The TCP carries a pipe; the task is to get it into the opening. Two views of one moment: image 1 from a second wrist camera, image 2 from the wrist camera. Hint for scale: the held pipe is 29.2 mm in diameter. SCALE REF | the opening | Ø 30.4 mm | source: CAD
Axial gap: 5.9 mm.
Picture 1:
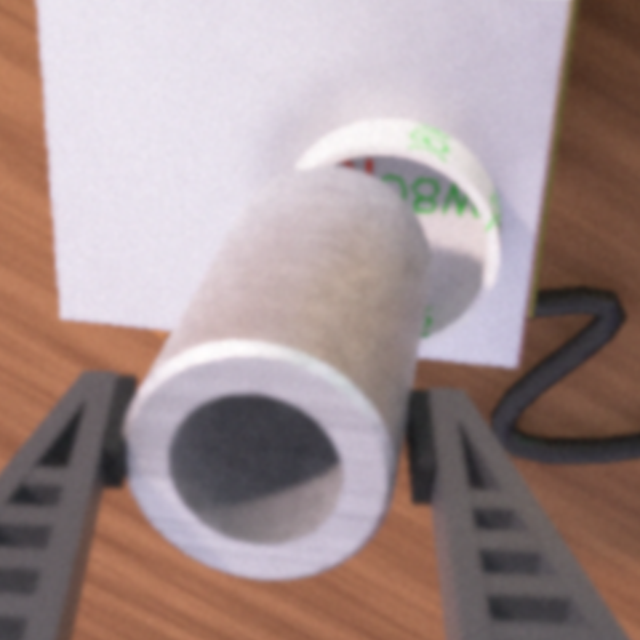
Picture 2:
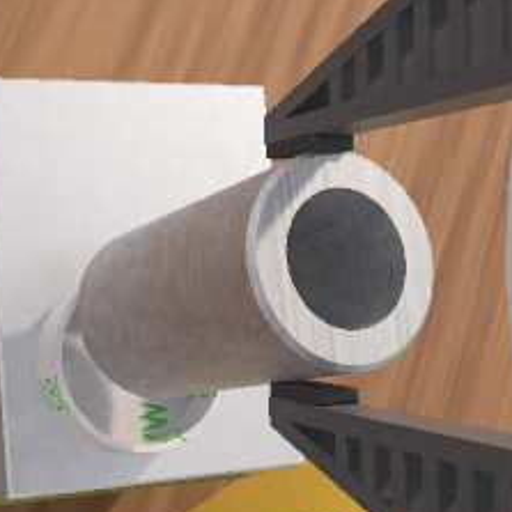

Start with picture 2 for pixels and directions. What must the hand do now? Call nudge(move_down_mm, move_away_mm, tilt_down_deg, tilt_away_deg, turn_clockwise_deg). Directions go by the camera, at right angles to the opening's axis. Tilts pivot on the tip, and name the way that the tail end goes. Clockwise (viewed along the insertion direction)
nudge(6.9, -1.7, -1, -4, 0)
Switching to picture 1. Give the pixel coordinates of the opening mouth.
(382, 253)
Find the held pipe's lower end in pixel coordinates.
(328, 264)
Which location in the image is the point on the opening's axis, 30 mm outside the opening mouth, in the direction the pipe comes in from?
(357, 358)
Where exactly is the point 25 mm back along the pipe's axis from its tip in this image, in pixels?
(300, 342)
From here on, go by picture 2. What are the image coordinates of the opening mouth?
(144, 357)
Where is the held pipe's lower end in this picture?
(155, 312)
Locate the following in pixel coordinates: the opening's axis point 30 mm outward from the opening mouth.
(219, 339)
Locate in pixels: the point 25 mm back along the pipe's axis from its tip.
(228, 291)
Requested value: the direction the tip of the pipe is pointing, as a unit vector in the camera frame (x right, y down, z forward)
[-0.43, 0.17, 0.89]
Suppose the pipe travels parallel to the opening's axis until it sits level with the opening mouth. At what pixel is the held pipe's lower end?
(142, 316)
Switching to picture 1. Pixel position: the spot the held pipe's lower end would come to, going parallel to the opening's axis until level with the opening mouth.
(333, 246)
